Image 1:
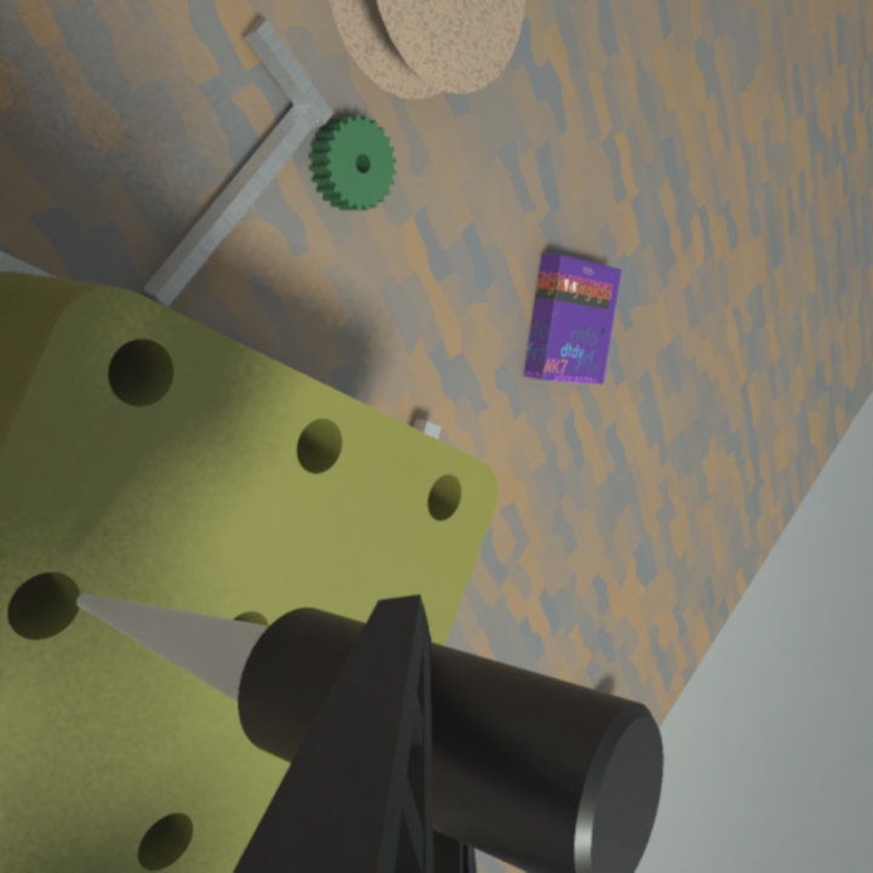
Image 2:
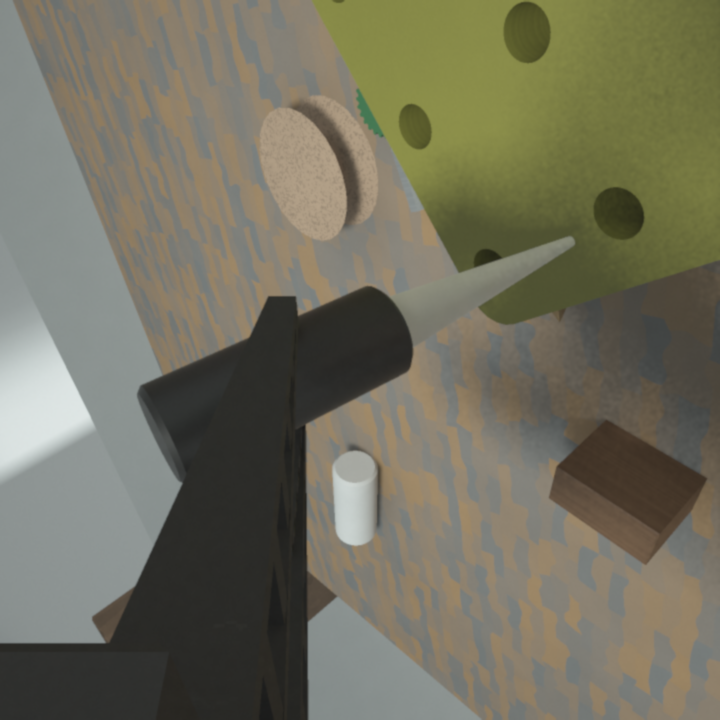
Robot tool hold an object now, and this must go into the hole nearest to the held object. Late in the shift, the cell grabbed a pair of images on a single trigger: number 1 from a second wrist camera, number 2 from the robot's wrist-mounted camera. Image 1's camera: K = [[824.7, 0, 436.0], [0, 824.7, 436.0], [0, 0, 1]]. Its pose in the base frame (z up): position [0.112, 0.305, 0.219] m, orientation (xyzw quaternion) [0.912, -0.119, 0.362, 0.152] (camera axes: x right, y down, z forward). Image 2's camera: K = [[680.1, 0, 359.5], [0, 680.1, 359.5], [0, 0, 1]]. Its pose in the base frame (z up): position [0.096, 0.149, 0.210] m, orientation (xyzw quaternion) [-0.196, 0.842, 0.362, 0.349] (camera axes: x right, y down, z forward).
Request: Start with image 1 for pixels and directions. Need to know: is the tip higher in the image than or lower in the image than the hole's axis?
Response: higher
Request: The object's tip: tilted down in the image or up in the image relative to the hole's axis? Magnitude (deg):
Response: 5° down
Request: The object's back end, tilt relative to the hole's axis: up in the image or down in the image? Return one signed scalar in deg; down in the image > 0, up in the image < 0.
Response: -5
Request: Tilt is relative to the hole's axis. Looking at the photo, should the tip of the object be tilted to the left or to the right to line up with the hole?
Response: To the right.
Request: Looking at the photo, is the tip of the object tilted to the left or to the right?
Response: To the left.
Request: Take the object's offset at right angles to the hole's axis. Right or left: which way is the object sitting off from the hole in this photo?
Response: right
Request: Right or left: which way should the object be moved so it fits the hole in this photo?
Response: left
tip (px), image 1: (83, 600)
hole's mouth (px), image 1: (45, 606)
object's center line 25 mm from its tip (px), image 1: (177, 635)
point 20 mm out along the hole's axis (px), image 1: (93, 649)
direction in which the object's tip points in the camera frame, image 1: [-0.80, -0.08, 0.60]
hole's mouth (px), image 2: (618, 213)
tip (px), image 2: (570, 241)
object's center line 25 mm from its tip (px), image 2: (482, 283)
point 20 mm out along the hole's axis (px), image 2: (564, 249)
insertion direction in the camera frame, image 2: [0.73, -0.47, 0.49]
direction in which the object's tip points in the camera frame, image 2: [0.83, -0.41, 0.37]
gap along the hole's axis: 11.5 mm
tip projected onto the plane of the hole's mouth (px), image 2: (600, 221)
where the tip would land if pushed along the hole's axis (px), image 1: (56, 578)
